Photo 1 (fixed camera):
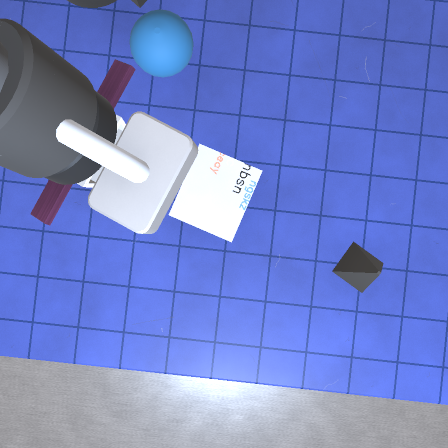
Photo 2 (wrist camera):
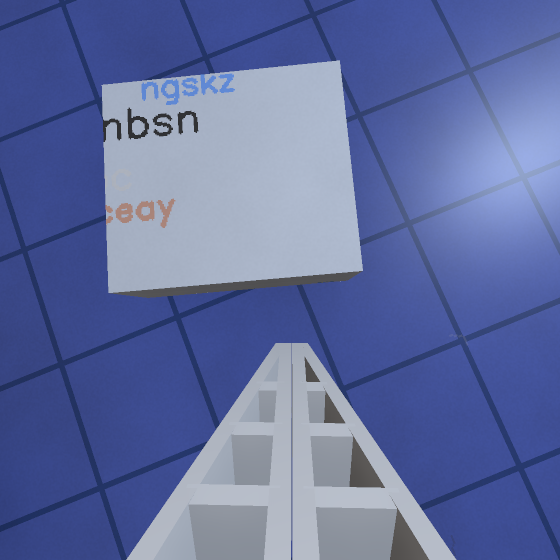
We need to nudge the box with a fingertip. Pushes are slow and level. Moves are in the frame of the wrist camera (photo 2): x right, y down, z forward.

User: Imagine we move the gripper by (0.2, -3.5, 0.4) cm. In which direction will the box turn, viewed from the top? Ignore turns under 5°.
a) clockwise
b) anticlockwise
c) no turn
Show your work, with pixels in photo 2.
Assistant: The push goes from (291, 368) to (297, 240).
In photo 2, it goes mostly up.
The center of mass is at (234, 190).
The push's line passes right of the center of mass.
Pushing up, right of the center of mass, turns it counterclockwise.
Answer: b

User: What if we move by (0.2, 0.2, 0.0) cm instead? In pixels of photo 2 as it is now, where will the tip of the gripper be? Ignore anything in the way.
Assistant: (299, 375)

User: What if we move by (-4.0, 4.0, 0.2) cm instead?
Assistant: (149, 510)
